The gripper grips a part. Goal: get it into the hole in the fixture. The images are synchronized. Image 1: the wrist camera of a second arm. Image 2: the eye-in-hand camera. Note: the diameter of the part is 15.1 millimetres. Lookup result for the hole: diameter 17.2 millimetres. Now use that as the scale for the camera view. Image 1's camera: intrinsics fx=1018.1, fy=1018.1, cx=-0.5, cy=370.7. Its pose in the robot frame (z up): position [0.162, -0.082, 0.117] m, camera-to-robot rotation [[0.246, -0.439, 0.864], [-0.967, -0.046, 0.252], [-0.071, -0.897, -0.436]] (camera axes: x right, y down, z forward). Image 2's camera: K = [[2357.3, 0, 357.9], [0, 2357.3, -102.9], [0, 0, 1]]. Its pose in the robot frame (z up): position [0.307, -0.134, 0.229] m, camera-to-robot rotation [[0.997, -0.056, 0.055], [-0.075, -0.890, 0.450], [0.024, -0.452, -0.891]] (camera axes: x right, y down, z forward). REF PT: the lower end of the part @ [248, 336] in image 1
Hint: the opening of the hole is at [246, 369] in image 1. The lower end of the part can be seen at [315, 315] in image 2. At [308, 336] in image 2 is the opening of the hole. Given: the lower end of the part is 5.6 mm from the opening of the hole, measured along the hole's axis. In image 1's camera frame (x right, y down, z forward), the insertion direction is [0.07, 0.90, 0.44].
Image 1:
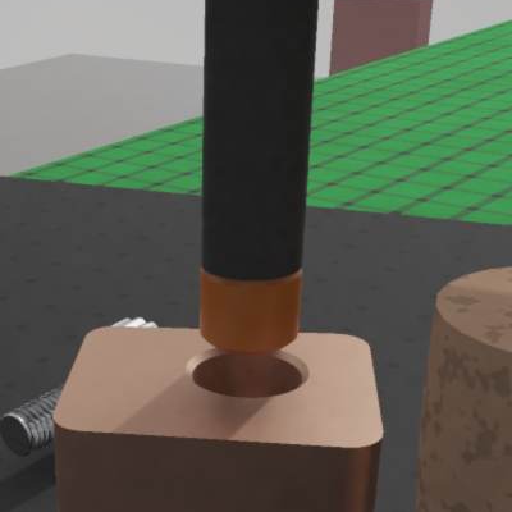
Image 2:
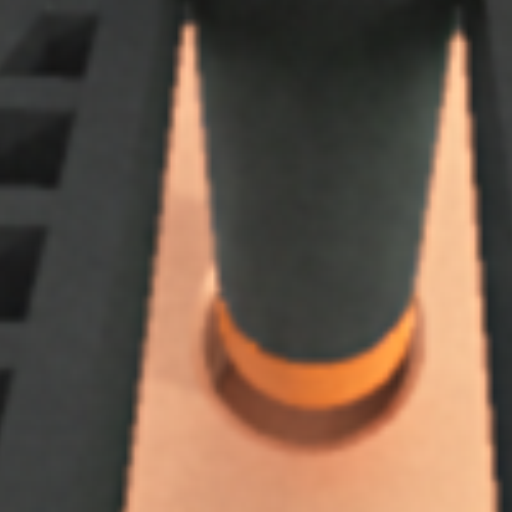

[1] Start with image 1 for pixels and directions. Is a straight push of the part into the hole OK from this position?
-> Yes. It's lined up and straight, so slide it straight in.
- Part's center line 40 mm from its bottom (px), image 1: [258, 77]
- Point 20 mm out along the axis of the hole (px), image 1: [251, 251]
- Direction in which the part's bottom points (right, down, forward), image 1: [0.07, 0.90, 0.44]
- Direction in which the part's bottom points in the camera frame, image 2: [-0.02, 0.45, 0.89]
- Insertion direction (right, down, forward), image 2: [-0.02, 0.45, 0.89]
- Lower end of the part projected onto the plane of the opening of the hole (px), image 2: [315, 335]
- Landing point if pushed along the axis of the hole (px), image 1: [246, 368]
